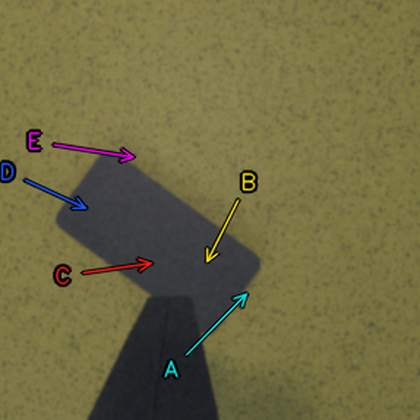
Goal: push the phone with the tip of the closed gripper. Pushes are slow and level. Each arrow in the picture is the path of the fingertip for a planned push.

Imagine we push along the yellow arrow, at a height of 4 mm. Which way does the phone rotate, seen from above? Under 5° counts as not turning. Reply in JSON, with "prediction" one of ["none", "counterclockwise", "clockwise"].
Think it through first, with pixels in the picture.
The push goes from [238, 199] to [207, 261].
In the picture, it goes mostly down.
The center of mass is at [158, 240].
The push's line passes right of the center of mass.
Pushing down, right of the center of mass, turns it clockwise.
Answer: {"prediction": "clockwise"}
